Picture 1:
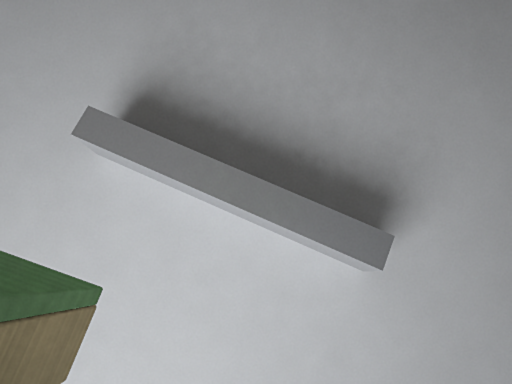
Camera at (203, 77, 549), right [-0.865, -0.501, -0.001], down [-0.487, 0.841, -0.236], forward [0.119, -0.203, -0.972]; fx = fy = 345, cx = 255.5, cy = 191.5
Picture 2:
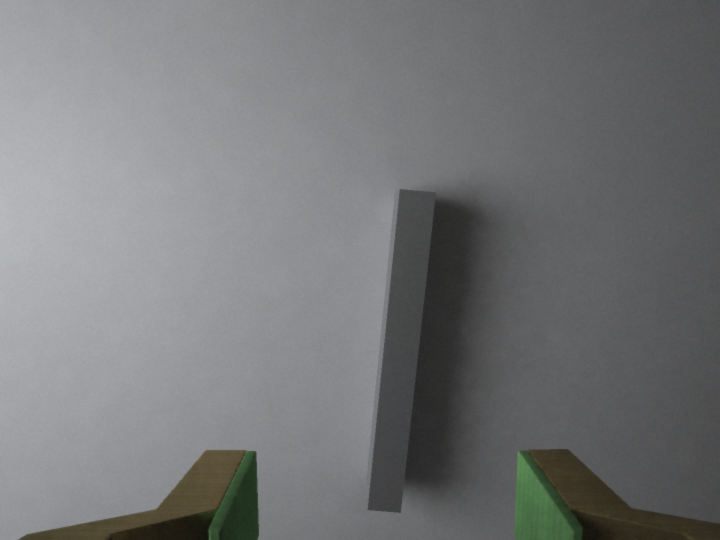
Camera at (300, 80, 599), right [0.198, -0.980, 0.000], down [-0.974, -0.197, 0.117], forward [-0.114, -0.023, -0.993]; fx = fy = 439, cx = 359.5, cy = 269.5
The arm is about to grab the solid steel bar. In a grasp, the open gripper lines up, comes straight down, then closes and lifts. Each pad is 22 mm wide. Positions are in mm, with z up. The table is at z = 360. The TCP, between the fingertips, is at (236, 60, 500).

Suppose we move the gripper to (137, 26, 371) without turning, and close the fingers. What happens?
The fingers miss it, and close on air.

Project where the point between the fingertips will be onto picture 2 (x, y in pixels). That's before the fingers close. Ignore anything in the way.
(396, 523)
